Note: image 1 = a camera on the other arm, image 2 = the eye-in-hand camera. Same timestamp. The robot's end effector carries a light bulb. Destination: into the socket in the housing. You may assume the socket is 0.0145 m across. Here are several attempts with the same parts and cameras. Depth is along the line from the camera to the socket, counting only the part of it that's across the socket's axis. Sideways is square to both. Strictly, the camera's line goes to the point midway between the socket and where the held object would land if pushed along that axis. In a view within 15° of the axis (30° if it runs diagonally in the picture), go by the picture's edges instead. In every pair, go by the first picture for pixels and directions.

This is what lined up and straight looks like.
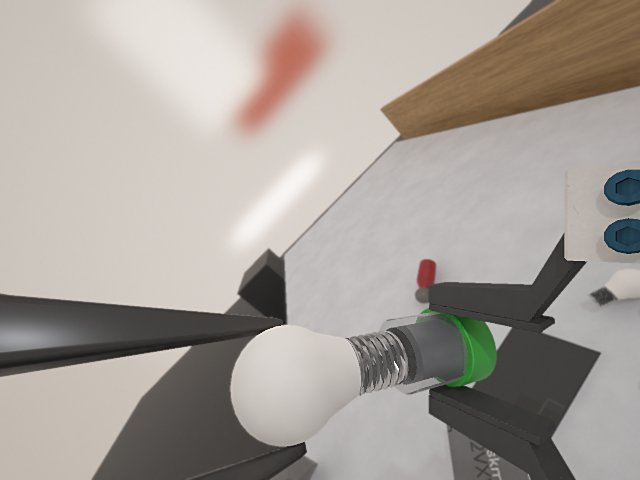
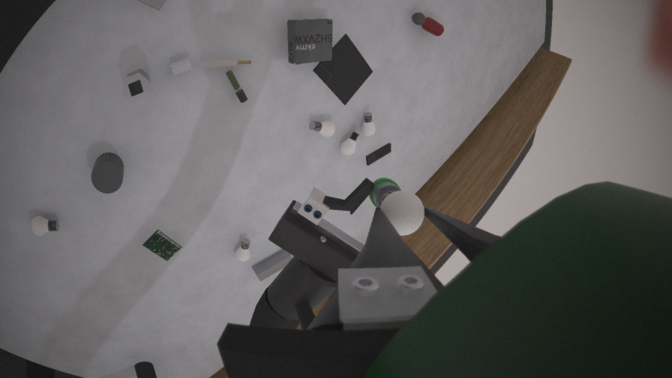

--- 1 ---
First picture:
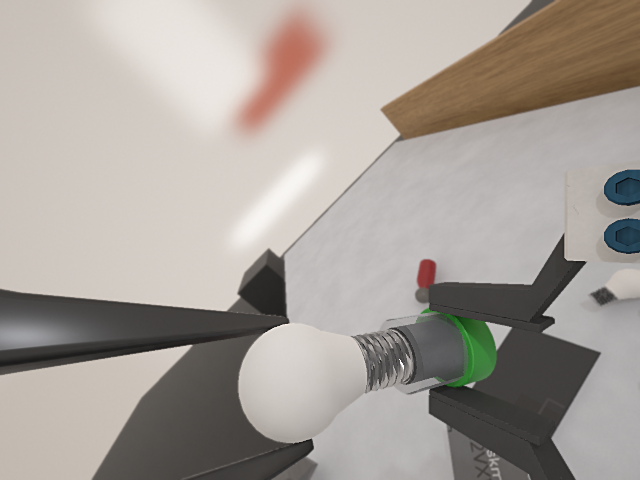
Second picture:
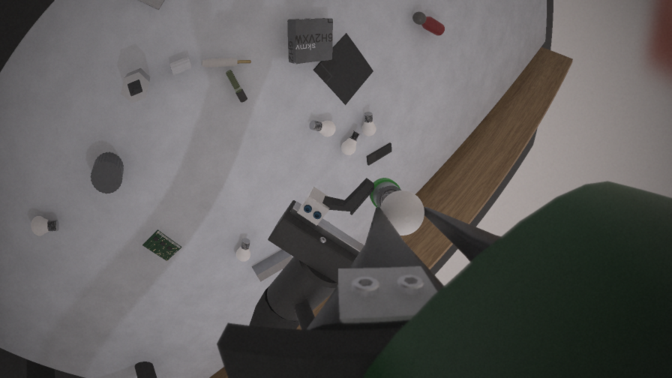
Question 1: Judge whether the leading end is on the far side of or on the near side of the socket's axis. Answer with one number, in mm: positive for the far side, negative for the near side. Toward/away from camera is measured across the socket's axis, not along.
-0.1

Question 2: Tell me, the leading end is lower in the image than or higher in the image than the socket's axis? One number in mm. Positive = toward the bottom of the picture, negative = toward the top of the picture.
-0.1
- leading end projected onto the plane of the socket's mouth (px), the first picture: (398, 354)

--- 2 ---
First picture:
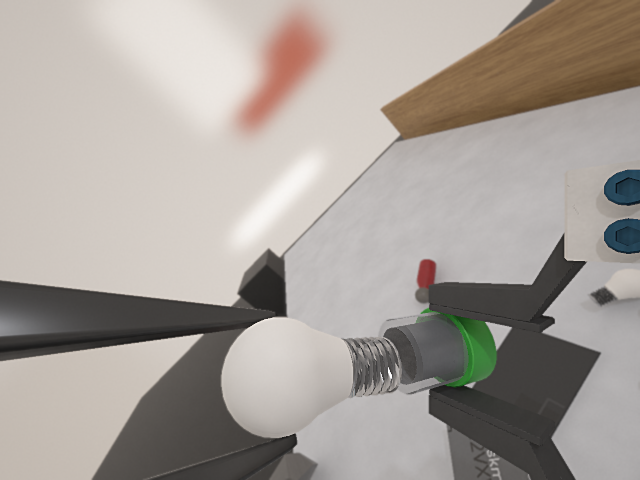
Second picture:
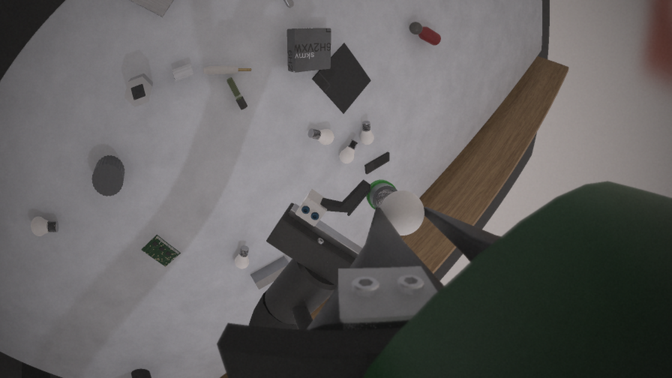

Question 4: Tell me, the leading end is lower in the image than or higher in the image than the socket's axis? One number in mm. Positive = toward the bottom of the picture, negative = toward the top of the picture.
1.4
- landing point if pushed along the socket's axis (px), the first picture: (398, 361)
